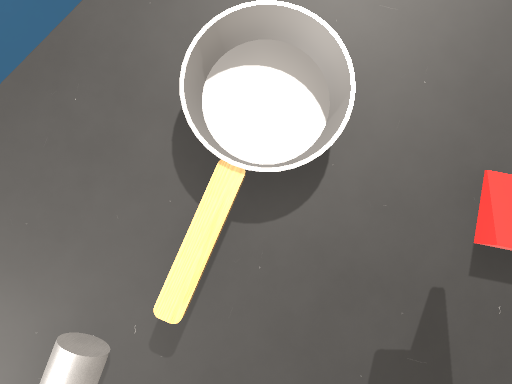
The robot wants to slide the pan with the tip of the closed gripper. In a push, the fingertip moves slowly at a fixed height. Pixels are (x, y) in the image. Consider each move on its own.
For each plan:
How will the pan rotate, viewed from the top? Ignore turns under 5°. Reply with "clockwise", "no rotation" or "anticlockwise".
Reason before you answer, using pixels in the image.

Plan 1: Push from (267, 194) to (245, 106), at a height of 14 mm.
Center of mass: (261, 107)
Looking along the push, its line passes 12 mm left of the center of mass.
Pushing on the left turns it clockwise.
Answer: clockwise

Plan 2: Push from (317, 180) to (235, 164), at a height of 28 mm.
Center of mass: (261, 107)
Looking along the push, its line passes 52 mm left of the center of mass.
Pushing on the left turns it clockwise.
Answer: clockwise
